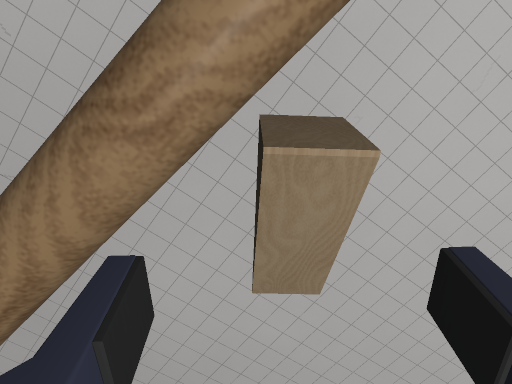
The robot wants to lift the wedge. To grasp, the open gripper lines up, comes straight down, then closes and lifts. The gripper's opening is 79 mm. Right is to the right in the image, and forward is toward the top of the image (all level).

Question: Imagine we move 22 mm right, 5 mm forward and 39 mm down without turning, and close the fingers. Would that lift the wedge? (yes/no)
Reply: yes

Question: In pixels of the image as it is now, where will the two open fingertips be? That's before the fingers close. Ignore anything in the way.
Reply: [234, 207] and [443, 202]

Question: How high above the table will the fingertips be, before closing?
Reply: 18 mm
